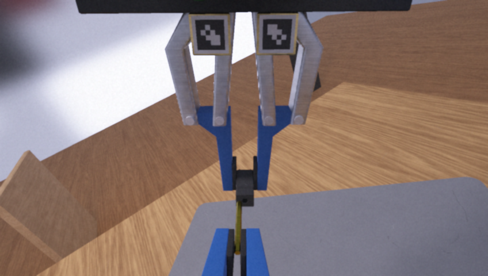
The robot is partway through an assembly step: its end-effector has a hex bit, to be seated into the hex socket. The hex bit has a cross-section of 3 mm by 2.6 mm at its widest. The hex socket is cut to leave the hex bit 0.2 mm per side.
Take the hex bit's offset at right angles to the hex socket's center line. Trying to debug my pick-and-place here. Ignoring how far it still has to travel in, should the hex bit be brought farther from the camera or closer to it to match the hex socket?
Closer

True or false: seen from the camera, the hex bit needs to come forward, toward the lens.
True

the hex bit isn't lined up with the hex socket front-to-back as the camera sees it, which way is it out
back, away from the camera

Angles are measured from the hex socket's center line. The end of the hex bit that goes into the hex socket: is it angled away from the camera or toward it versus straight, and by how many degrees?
Away from the camera, 7.3°

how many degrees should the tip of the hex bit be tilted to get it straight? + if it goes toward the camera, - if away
+7.3°

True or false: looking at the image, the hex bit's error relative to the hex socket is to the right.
False

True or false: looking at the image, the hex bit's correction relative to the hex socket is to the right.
True
